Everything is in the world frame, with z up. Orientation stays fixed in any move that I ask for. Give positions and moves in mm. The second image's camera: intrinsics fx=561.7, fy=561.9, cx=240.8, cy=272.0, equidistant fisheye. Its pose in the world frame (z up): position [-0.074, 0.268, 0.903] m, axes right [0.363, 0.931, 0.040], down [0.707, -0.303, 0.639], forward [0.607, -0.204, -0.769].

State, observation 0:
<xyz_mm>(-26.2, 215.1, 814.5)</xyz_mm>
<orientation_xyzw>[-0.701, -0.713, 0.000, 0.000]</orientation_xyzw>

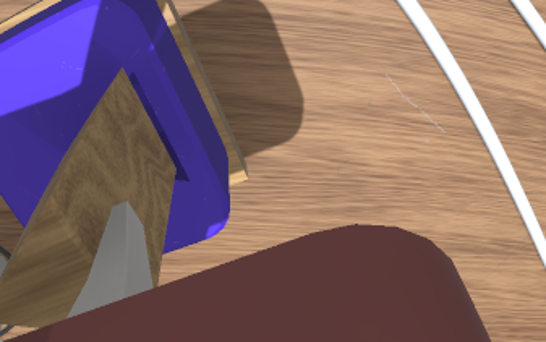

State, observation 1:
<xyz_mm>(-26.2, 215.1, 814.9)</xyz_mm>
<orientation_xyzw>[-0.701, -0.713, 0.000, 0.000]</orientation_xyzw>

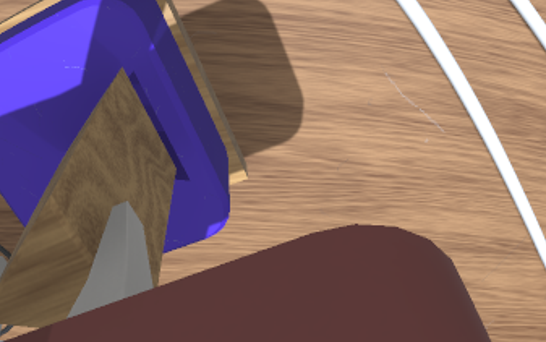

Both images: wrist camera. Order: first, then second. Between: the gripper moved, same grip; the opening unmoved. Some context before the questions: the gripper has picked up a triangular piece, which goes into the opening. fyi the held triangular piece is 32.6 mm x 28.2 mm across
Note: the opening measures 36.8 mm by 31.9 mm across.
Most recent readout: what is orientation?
[-0.701, -0.713, 0.000, 0.000]

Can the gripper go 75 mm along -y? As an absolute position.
(-26.2, 140.1, 814.9)
